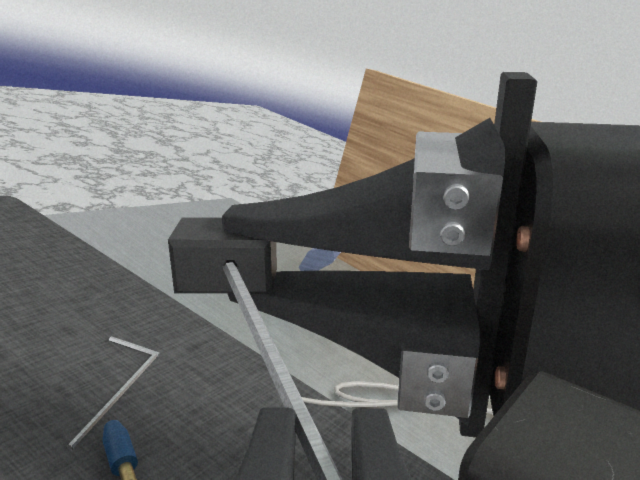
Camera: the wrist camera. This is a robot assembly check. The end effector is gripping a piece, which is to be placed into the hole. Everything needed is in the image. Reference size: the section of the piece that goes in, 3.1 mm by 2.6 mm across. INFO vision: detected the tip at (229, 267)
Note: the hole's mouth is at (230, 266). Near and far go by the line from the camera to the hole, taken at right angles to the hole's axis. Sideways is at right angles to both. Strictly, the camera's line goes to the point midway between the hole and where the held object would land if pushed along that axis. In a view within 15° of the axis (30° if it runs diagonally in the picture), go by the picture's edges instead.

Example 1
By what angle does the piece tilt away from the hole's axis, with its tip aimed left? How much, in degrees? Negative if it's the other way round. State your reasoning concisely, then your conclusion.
Tip at (229, 267)
50 mm back along its center line: (290, 396)
If it were straight, that would be at (177, 418)
The difference has a component of 99.9 px right
At about 6.61 px/mm, that's 99.9 / 6.61 = 15.1 mm
Its tail end leans asin(15.1 / 50) = 18° that way, so its tip points left
=> 18
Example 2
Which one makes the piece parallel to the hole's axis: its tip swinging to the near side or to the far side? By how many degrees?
9° to the near side
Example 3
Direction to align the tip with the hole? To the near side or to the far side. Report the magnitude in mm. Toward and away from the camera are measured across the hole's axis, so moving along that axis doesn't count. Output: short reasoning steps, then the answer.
Tip at (229, 267), hole at (230, 266)
Gap along the axis ≈ 6.0 mm
Pushed straight in, it lands at (233, 256)
Its miss has a component of 10.6 px to the near side
Scale that way ≈ 3.68 px/mm
Offset = 10.6 / 3.68 = 2.9 mm
=> 2.9 mm to the far side
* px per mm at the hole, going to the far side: 3.7
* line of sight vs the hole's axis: 28°
